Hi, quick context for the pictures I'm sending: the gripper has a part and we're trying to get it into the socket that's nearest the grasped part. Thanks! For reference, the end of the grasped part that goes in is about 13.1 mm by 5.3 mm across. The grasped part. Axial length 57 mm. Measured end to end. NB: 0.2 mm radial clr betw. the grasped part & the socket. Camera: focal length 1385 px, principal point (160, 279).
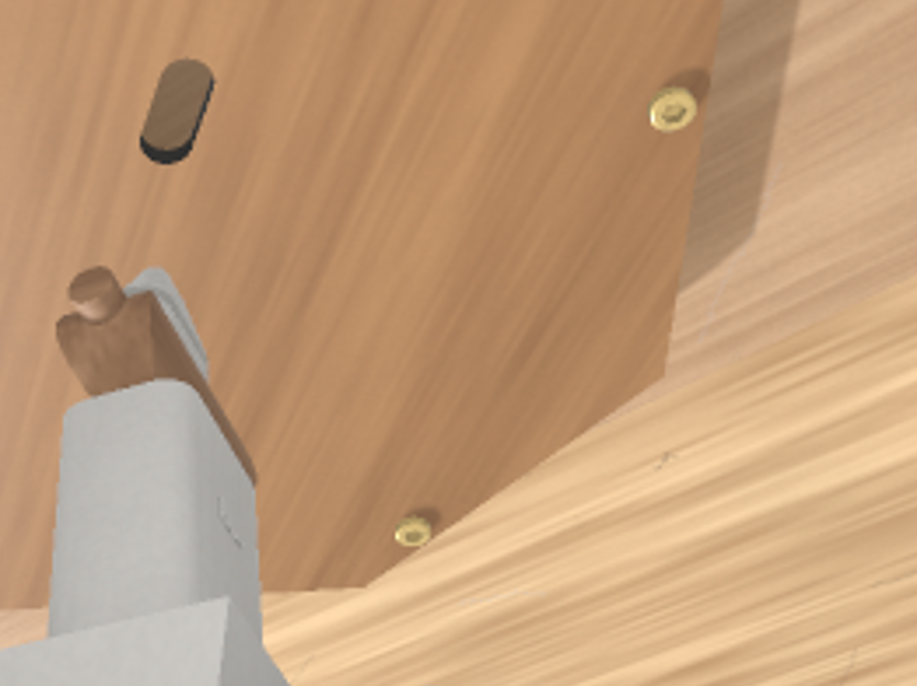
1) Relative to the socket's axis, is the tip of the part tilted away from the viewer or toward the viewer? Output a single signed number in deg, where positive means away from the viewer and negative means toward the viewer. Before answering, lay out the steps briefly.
Tip at (162, 292)
30 mm back along its center line: (160, 556)
If it were straight, that would be at (158, 540)
The difference has a component of 16.4 px away from the viewer
At about 8.32 px/mm, that's 16.4 / 8.32 = 2.0 mm
Its back end leans asin(2.0 / 30) = 4° that way, so its tip points toward the viewer
=> -4

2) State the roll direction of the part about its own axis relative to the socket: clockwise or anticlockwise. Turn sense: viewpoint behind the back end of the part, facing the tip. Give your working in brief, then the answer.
Across its tip, its midline runs from (149, 296) to (176, 288)
Matched to the socket, that would run from (148, 289) to (176, 295)
So it's rolled about 39° anticlockwise
=> Anticlockwise

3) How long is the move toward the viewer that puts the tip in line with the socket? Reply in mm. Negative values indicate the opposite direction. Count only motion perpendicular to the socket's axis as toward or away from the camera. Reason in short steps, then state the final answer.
Tip at (162, 292), socket at (176, 112)
Gap along the axis ≈ 24.9 mm
Pushed straight in, it lands at (164, 144)
Its miss has a component of 31.2 px away from the viewer
Scale that way ≈ 7.85 px/mm
Offset = 31.2 / 7.85 = 4.0 mm
=> 4.0

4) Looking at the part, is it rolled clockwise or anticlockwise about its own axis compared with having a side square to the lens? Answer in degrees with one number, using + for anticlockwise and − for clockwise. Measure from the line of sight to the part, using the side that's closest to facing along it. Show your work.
Across its tip, its midline runs from (149, 296) to (176, 288)
Square to the camera, that would run from (148, 292) to (177, 292)
So it's rolled about 23° anticlockwise
=> 23
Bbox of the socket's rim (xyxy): [139, 58, 214, 164]
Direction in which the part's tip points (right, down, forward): [0.01, -0.68, 0.73]
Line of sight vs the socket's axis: 33°
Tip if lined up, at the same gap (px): (176, 259)
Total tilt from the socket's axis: 4°
